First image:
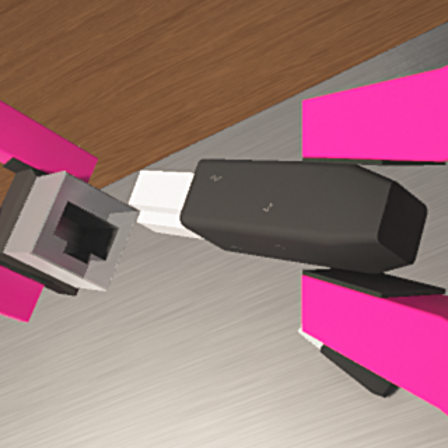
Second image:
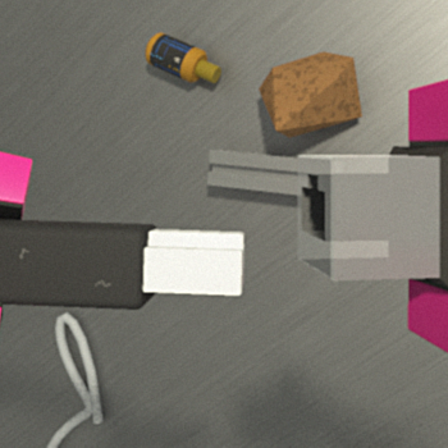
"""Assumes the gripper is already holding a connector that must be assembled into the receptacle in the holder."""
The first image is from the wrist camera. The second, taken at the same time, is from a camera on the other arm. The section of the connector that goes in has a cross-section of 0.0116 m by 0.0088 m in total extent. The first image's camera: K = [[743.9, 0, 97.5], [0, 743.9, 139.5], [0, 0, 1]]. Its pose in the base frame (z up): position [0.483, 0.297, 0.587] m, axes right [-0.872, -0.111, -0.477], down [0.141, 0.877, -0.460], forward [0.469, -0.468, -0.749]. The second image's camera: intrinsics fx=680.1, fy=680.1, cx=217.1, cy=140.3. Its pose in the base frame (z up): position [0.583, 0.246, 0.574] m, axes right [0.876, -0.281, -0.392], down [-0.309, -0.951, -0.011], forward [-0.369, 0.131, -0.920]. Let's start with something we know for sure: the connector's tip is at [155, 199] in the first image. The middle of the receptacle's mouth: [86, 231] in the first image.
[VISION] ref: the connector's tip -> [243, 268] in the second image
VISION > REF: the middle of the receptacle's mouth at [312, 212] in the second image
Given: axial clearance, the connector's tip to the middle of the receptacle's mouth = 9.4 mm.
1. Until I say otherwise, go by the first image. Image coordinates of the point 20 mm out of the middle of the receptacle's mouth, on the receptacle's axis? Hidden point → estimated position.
[135, 228]

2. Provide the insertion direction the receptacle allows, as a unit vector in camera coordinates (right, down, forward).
[-0.42, 0.13, 0.90]

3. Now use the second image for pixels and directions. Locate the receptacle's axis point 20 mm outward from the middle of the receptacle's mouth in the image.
[181, 214]

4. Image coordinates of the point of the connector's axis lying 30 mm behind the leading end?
[58, 261]

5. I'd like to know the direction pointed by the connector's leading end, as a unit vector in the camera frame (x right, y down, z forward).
[1.00, 0.02, -0.08]

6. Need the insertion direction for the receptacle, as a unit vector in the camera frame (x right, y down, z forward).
[0.99, 0.00, 0.16]

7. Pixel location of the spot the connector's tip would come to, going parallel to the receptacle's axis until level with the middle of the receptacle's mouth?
[300, 266]

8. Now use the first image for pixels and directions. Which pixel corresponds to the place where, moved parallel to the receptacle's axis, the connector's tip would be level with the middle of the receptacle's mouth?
[132, 202]

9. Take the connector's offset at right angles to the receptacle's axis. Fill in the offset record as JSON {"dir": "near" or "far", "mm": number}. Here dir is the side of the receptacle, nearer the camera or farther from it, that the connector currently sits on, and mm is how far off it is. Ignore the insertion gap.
{"dir": "far", "mm": 10.4}

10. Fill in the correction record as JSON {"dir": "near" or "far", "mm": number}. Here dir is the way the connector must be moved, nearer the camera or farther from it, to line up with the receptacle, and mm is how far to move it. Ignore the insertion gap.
{"dir": "near", "mm": 10.4}

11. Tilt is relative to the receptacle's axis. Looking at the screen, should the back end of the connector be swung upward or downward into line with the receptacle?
upward

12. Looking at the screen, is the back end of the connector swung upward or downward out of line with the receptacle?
downward

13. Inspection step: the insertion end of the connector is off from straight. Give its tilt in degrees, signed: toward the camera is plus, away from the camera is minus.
11°
